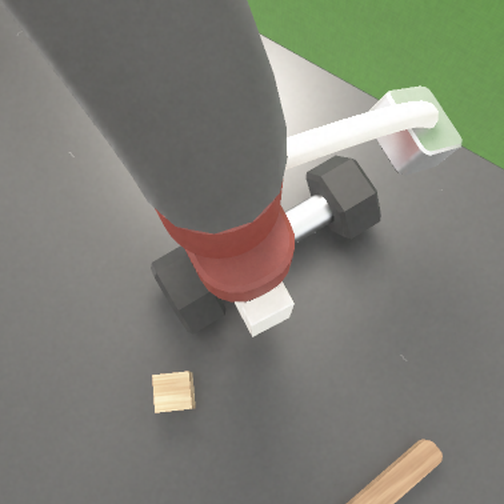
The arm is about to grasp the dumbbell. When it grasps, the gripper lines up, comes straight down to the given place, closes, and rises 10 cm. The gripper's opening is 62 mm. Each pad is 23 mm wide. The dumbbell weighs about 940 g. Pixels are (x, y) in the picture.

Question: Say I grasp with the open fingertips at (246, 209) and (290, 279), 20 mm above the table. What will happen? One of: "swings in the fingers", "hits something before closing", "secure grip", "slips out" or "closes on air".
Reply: secure grip
